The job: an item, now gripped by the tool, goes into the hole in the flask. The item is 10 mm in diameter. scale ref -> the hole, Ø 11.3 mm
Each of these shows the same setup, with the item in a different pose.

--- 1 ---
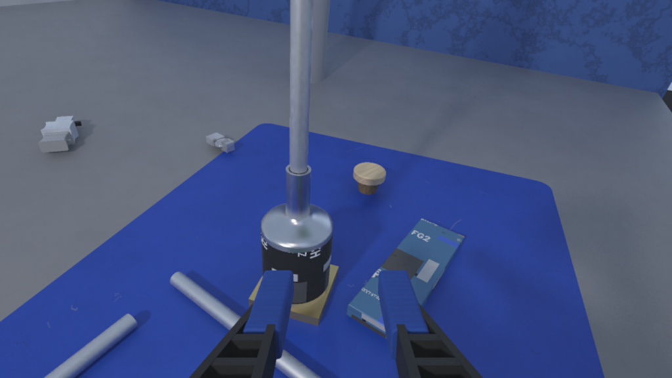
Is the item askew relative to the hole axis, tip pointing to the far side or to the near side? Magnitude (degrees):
0 deg
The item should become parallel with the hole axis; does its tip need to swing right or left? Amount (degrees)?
0 deg
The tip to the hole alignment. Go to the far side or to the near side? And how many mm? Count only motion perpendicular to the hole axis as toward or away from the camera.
0.0 mm
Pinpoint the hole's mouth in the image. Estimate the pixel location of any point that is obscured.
[298, 169]
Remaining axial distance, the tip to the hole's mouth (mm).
0.2 mm

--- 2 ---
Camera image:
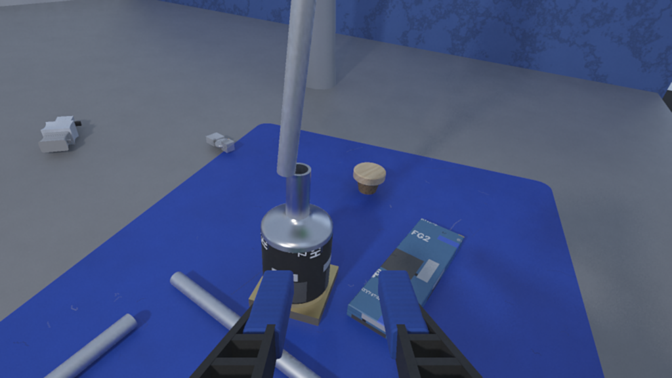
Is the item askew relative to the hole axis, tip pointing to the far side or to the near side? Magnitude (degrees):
4 deg to the far side
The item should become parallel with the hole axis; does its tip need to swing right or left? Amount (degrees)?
5 deg right
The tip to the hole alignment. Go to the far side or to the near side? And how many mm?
8.2 mm to the far side
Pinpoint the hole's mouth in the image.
[298, 169]
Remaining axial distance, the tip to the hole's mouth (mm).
3.2 mm

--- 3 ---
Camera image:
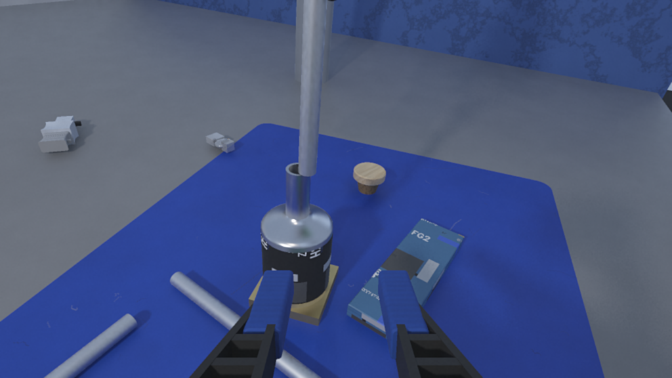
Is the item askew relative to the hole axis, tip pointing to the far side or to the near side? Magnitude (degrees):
1 deg to the far side
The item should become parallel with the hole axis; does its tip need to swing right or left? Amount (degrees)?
1 deg right
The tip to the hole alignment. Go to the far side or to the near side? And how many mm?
3.4 mm to the far side
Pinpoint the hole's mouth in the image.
[298, 169]
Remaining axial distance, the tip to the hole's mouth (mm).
0.6 mm

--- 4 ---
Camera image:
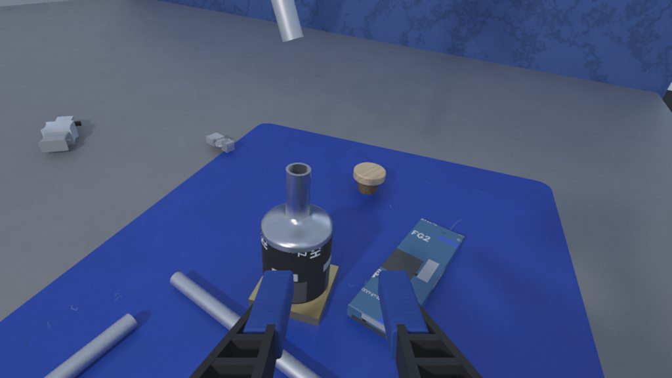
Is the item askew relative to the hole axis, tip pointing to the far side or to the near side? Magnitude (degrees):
14 deg to the near side
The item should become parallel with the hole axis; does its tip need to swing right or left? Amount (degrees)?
17 deg left
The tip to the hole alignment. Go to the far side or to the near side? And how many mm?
2.7 mm to the near side
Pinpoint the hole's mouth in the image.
[298, 169]
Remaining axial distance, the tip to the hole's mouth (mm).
68.9 mm

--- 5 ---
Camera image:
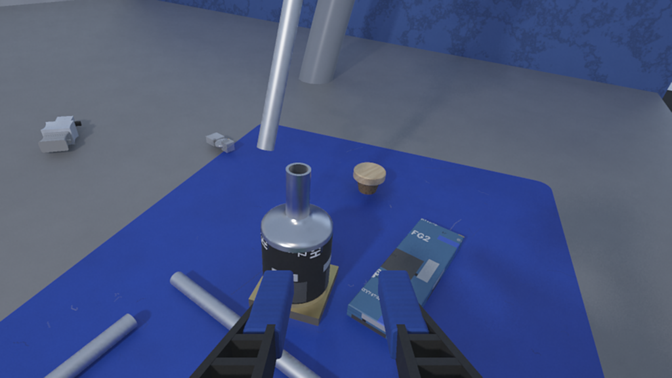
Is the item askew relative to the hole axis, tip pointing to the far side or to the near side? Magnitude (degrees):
17 deg to the near side
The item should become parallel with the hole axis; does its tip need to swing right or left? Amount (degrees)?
11 deg right
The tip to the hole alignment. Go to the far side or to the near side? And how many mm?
15.7 mm to the near side
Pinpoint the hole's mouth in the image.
[298, 169]
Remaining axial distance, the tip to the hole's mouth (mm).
4.7 mm

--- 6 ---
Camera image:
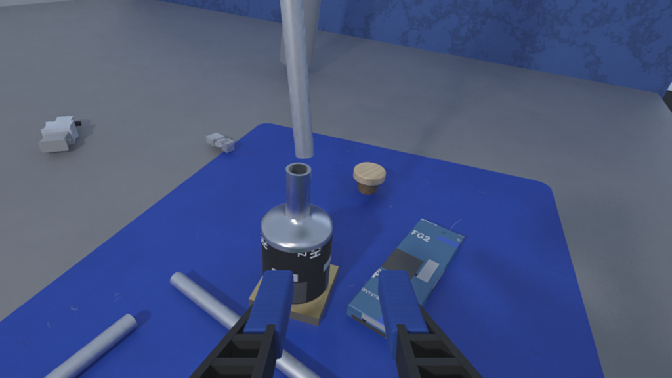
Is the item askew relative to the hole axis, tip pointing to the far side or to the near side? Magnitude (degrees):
4 deg to the near side
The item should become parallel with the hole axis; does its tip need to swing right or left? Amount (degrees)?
6 deg left
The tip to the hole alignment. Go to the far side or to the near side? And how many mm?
2.5 mm to the far side
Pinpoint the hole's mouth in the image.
[298, 169]
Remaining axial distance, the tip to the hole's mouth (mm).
10.7 mm
